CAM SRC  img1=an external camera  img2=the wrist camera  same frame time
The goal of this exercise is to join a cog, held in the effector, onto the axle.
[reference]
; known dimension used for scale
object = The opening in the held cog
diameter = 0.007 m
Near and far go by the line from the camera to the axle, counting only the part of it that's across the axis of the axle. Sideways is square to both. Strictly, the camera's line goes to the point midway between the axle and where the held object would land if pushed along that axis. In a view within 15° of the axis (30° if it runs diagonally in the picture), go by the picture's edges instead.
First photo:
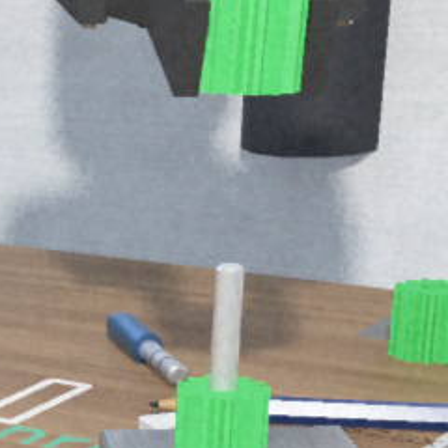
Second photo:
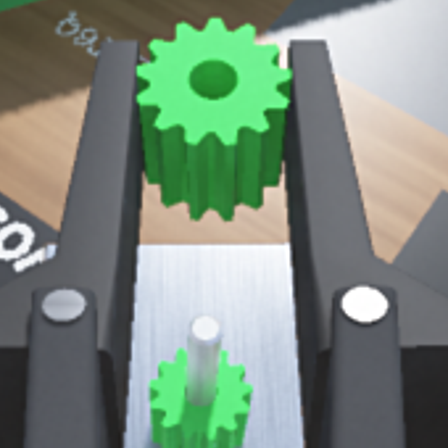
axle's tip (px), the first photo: (230, 265)
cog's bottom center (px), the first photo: (247, 90)
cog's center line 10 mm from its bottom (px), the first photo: (251, 46)
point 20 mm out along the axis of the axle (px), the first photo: (235, 183)
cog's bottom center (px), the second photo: (213, 161)
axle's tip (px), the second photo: (205, 328)
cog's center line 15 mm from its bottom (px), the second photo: (213, 106)
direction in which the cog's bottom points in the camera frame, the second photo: [0.01, 0.56, 0.83]
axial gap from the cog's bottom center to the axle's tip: 43.0 mm
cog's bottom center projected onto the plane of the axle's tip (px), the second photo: (204, 289)
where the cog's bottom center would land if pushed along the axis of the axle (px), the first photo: (236, 273)

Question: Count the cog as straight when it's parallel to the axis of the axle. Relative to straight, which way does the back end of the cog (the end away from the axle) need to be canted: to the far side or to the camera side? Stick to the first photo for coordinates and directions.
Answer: Camera side

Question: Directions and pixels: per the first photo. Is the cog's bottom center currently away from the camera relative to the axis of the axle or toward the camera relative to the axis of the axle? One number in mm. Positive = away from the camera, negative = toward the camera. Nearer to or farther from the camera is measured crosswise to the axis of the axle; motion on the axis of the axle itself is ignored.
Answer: -8.1

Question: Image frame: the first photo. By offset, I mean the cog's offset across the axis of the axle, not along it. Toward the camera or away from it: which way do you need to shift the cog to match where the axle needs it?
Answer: Away
